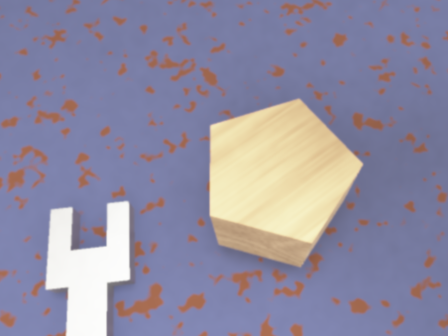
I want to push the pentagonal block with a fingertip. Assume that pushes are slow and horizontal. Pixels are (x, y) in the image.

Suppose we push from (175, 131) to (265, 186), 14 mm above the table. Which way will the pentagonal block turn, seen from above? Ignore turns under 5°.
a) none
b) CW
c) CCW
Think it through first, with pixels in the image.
In the image, it goes mostly right.
The center of mass is at (276, 186). Projected to the push's height, it's at (275, 192).
The push's line passes through the center of mass.
Pushing right, through the center of mass, slides it with almost no turn.
Answer: a
